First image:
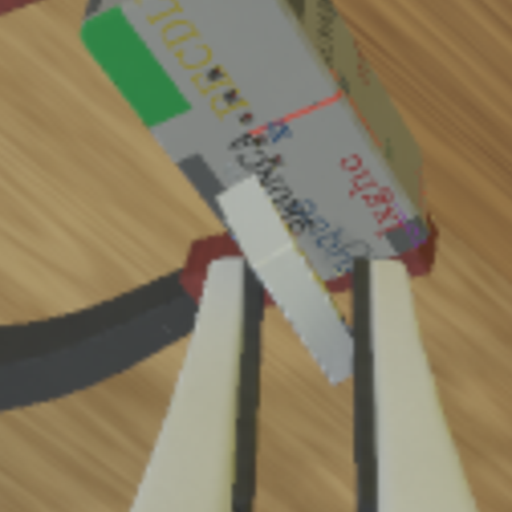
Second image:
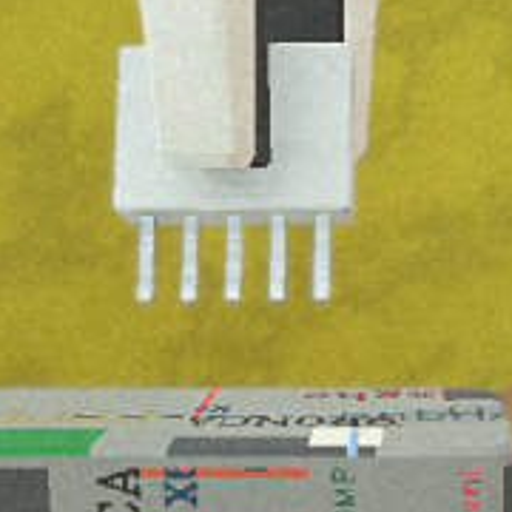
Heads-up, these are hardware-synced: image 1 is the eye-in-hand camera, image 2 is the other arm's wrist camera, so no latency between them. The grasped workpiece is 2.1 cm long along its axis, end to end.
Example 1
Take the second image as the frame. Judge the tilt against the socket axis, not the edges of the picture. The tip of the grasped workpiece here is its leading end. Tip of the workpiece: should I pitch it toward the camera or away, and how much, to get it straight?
Away, 20.5°

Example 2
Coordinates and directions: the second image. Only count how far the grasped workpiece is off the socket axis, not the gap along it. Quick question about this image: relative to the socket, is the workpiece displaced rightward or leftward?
It's displaced rightward.

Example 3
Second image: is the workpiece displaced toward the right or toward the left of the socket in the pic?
toward the right

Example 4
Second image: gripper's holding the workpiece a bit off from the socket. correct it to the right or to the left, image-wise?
to the left

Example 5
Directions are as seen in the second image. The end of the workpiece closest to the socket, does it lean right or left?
It leans left.

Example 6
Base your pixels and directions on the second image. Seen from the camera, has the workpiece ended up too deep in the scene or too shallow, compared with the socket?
Too shallow
